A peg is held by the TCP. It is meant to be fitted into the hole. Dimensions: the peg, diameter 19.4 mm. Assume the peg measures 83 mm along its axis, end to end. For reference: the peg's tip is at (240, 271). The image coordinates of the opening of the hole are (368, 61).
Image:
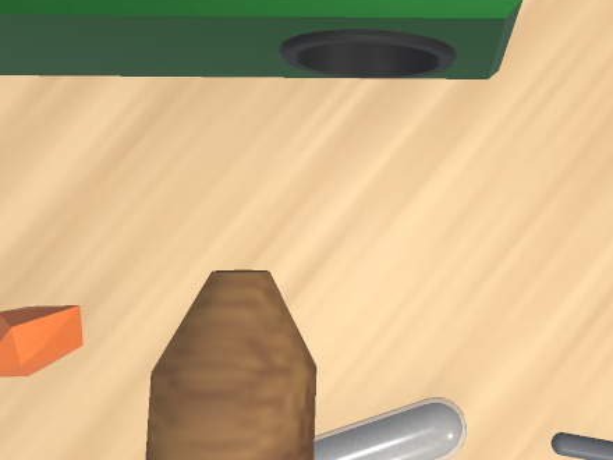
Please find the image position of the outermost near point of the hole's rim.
(375, 43)
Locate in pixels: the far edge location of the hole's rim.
(363, 76)
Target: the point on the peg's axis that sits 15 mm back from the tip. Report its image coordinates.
(234, 396)
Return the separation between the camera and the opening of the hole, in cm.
10.1 cm
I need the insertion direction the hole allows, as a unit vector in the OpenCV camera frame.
[0.01, -0.99, 0.15]
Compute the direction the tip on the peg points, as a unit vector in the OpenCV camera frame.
[0.01, -0.99, 0.15]
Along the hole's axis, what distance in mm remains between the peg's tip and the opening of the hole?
27.8 mm
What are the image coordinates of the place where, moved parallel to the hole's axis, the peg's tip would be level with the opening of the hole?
(251, 53)
